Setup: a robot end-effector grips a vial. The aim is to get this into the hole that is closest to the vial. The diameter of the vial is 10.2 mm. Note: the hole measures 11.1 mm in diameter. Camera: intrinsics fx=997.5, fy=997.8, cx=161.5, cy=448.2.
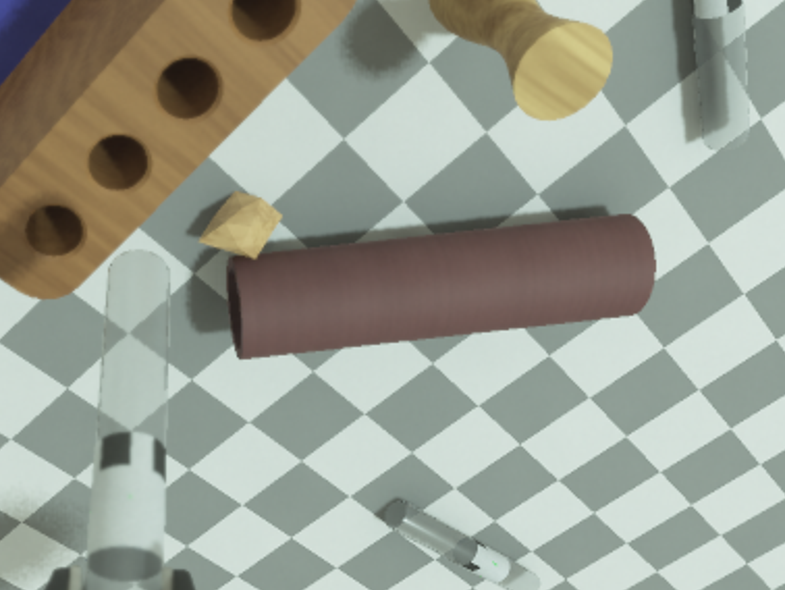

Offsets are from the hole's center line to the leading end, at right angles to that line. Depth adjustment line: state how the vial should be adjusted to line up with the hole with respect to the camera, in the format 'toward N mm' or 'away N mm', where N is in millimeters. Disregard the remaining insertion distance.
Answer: toward 2.7 mm
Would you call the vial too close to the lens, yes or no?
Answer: No
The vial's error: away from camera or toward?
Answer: Away from the camera.
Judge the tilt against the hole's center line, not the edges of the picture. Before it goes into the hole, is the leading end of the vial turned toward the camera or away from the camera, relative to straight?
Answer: toward
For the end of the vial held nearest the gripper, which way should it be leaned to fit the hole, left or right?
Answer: right
